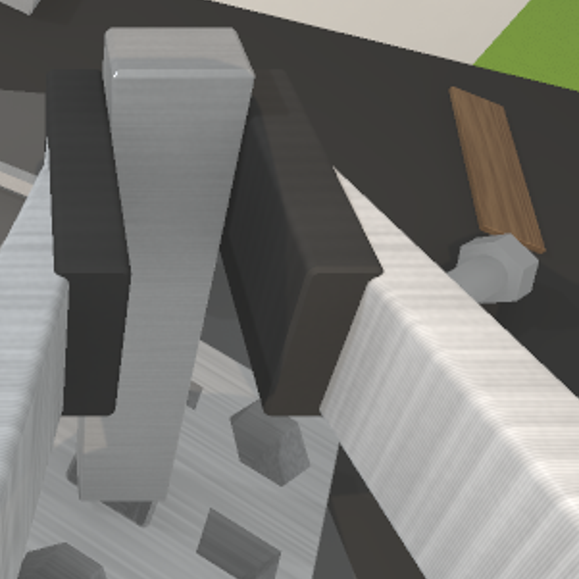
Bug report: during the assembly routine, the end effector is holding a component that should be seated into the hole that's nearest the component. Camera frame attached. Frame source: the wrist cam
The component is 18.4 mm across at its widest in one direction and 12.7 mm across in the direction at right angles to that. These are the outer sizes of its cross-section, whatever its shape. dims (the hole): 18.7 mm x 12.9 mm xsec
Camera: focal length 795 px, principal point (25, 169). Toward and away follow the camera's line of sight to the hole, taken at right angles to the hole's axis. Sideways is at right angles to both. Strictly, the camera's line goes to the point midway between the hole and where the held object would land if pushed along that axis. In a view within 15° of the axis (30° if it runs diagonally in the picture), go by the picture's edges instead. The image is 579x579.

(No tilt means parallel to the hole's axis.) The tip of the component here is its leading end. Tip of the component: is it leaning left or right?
Right.

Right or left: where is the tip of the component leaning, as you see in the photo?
right

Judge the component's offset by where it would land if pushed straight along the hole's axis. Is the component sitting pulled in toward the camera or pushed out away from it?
Pulled in toward the camera, 1.4 mm.

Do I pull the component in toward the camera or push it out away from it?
Push it out away from the camera, 1.4 mm.

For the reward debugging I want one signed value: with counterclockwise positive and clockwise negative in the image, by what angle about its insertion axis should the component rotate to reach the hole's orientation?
-25.8°

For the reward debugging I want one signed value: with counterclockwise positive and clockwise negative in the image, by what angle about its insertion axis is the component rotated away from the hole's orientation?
25.8°

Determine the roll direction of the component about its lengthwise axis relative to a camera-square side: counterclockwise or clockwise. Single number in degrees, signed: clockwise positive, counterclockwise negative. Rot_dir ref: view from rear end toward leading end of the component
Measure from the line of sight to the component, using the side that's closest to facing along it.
-12.3

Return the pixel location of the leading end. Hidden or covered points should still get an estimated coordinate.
(119, 475)

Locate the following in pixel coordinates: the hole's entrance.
(117, 475)

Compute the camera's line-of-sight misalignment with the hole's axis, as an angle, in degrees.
30.7°

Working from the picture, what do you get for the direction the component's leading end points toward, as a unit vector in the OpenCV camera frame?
[0.00, 0.78, 0.62]

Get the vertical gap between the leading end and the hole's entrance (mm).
3.2 mm

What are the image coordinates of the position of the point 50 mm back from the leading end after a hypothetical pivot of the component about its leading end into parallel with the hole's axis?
(223, 363)

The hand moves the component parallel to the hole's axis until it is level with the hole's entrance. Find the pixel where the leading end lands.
(114, 481)

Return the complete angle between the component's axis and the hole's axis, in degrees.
18.0°
